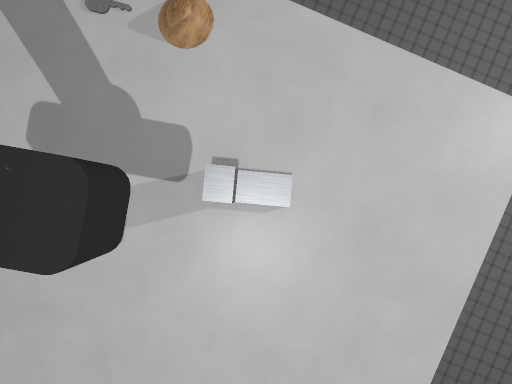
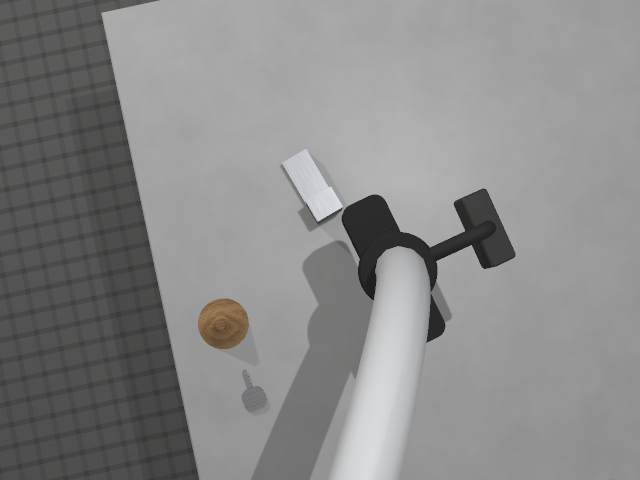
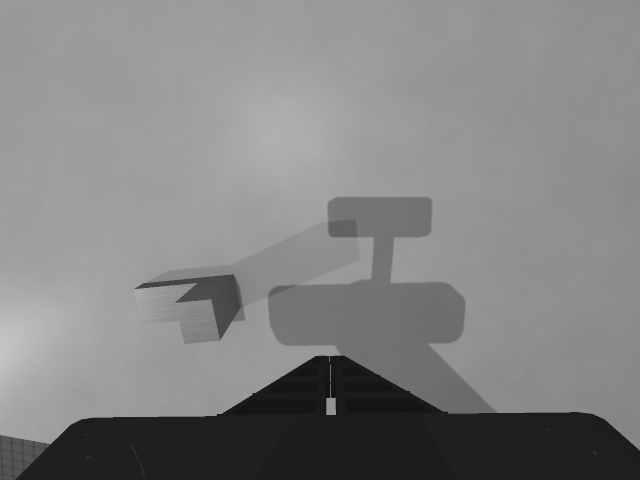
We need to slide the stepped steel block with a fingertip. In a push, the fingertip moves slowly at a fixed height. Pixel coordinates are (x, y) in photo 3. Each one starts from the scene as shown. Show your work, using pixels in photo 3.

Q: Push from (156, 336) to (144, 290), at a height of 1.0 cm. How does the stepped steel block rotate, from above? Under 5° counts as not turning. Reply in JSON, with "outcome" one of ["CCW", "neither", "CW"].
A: Center of mass: (197, 303)
Looking along the push, its line passes 5.2 cm left of the center of mass.
Pushing on the left turns it clockwise.
Answer: {"outcome": "CW"}

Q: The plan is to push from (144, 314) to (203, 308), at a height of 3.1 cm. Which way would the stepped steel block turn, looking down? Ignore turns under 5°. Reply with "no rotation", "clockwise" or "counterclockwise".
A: Center of mass: (197, 303)
The line of the push goes through the center of mass.
That leaves almost no lever to turn it.
Answer: no rotation
